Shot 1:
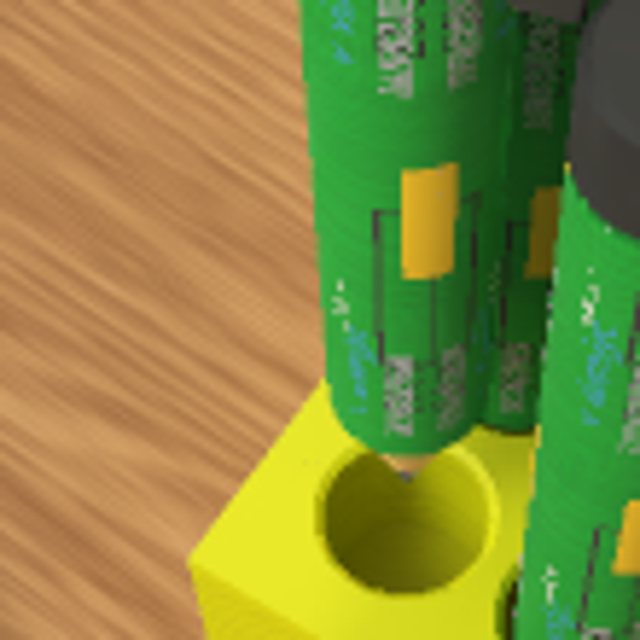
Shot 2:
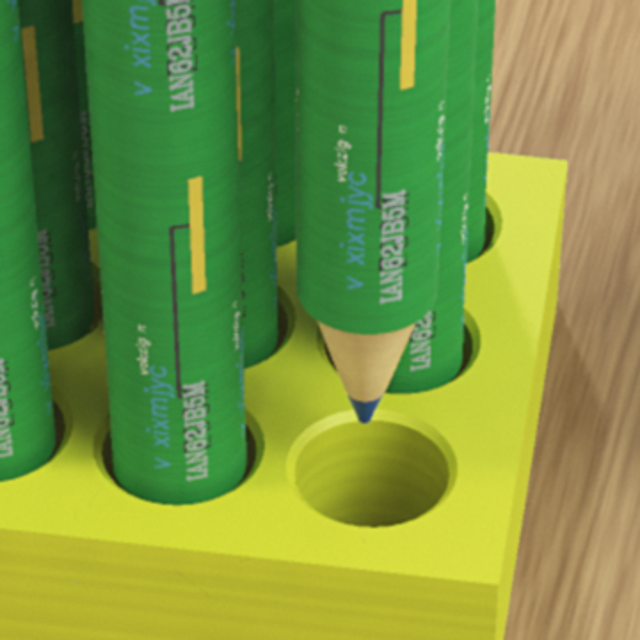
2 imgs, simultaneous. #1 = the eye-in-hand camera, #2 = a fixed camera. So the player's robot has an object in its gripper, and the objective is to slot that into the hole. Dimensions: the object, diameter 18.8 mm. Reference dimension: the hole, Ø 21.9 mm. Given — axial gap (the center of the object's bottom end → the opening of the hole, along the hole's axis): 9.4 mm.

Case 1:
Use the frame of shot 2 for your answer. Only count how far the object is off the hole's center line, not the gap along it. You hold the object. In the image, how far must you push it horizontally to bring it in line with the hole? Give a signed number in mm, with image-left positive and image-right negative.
-1.2 mm
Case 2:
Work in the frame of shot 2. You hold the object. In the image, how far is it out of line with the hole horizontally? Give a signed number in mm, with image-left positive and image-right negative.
+1.2 mm
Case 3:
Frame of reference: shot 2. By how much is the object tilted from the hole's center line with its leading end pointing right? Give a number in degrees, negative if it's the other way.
0
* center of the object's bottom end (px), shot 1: x=409, y=473
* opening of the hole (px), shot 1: x=406, y=512
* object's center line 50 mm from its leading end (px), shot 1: x=408, y=266
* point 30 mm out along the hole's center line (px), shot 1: x=405, y=404
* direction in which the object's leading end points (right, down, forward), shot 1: [-0.05, 0.49, 0.87]
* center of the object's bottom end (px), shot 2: x=364, y=419
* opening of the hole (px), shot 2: x=372, y=467
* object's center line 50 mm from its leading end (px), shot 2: x=370, y=129
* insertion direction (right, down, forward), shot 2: [-0.04, 0.67, 0.74]
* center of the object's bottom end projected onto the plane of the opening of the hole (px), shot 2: x=363, y=467
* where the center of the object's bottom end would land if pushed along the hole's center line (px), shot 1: x=409, y=504
